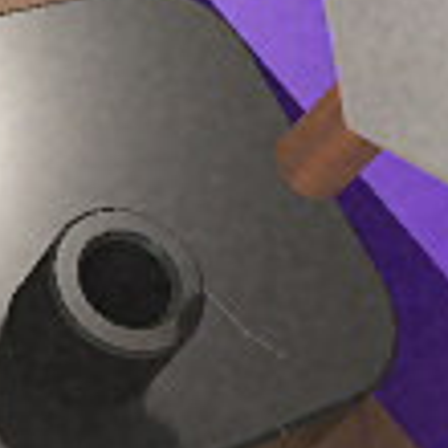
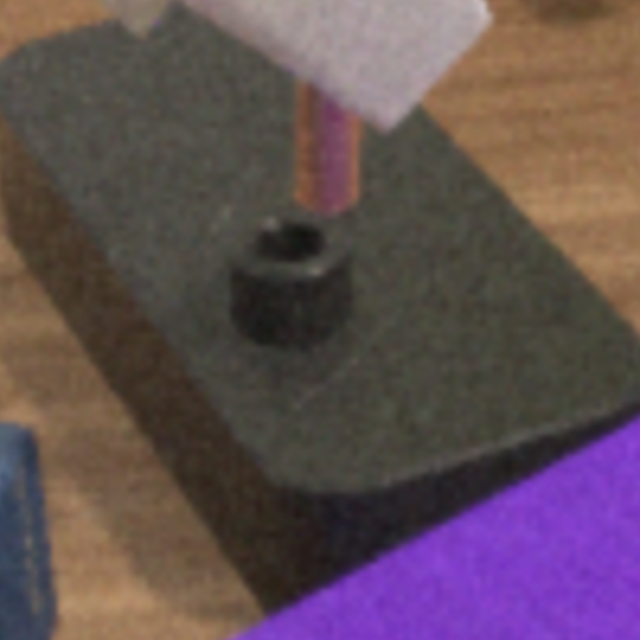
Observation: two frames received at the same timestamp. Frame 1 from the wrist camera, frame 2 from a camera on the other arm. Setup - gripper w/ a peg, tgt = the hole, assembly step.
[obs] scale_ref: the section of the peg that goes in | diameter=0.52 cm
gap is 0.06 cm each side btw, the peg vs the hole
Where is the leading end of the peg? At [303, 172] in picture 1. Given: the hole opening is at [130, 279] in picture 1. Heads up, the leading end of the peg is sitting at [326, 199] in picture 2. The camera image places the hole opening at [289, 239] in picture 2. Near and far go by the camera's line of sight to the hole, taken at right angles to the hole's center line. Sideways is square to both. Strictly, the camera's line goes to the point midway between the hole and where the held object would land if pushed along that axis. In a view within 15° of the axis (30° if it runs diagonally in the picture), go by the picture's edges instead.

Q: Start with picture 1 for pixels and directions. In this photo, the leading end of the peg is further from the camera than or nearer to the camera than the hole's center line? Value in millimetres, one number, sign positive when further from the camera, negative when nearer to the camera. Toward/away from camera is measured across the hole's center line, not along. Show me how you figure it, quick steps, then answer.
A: Picture 1: tip at [303, 172], hole at [130, 279]
Picture 2: tip at [326, 199], hole at [289, 239]
Let g be the gap along the axis, d the offset away from picture 1's camera, and s the offset to the right in picture 1
s ≈ 4.1 mm
In picture 1 it looks 12.2 mm out along the axis: 0.6 g + 0.8 d - 0.02 s = 12.2
In picture 2 it looks 3.1 mm out along the axis: 0.82 g - 0.38 d - 0.42 s = 3.1
Solving: g = 9.6 mm, d = 8.1 mm
=> +8.1
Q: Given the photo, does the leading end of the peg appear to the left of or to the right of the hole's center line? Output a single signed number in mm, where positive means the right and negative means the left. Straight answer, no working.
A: +4.1
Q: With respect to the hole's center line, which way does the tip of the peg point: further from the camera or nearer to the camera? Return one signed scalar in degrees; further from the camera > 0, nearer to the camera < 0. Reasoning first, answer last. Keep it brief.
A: Tip at [303, 172]
10 mm back along its center line: [389, 85]
If it were straight, that would be at [375, 90]
The difference has a component of 13.5 px further from the camera
At about 11.4 px/mm, that's 13.5 / 11.4 = 1.2 mm
Its tail end leans asin(1.2 / 10) = 7° that way, so its tip points nearer to the camera
=> -7
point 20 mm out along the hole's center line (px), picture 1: [262, 117]
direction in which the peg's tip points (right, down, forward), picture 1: [-0.56, 0.59, 0.58]
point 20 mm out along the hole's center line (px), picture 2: [278, 43]
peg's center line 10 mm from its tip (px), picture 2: [329, 105]
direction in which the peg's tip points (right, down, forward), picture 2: [0.06, 0.69, 0.72]
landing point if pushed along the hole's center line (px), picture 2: [330, 293]
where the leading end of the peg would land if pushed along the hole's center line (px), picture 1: [240, 244]
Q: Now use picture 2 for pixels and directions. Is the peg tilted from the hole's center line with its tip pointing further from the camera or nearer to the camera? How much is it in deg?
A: further, 6 deg
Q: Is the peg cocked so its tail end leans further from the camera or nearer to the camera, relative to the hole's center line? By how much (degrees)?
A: nearer, 6 deg
